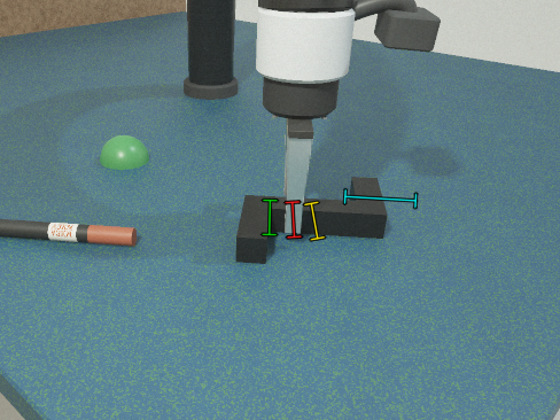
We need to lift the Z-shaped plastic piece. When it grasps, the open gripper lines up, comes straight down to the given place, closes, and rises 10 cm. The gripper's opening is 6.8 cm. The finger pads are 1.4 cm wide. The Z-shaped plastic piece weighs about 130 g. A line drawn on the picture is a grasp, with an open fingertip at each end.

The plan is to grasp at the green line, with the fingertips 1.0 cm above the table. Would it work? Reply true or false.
false
